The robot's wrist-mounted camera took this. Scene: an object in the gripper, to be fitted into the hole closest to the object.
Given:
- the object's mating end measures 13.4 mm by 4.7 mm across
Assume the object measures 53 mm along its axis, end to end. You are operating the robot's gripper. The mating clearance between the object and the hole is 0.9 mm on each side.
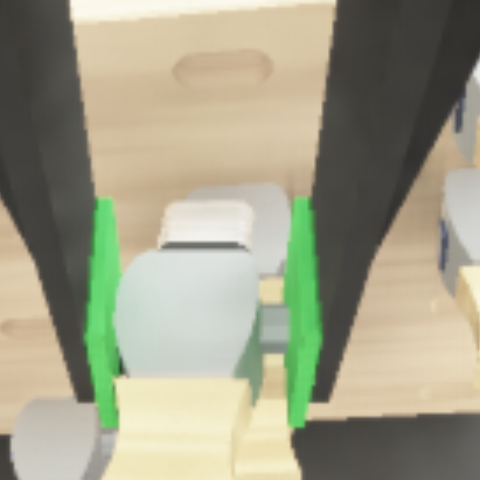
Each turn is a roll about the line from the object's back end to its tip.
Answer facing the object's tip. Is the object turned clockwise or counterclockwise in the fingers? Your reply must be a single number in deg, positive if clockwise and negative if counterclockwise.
5.2
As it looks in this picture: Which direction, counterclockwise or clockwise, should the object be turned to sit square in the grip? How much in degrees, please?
5.2° clockwise
